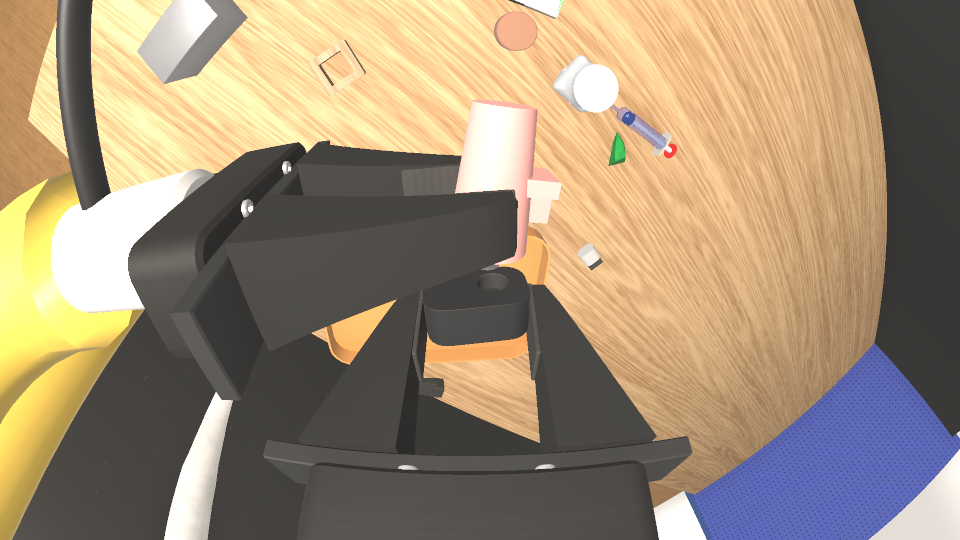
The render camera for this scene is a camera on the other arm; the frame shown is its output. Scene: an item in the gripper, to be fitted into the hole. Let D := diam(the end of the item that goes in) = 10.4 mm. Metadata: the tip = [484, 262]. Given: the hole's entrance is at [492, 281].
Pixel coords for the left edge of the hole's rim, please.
[477, 282]
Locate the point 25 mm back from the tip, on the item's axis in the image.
[493, 189]
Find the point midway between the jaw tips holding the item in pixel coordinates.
[506, 201]
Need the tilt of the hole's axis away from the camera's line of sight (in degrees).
55
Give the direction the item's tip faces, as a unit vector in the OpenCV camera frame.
[-0.11, 0.86, 0.49]
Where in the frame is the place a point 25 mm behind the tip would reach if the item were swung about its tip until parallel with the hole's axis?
[482, 190]
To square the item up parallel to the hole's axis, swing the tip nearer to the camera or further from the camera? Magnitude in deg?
4° further
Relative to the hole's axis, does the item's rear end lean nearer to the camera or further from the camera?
further
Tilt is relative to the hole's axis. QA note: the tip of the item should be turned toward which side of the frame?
Right
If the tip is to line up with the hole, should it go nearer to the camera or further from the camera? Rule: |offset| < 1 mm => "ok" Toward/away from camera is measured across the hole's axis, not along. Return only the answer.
further
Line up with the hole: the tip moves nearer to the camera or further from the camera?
further
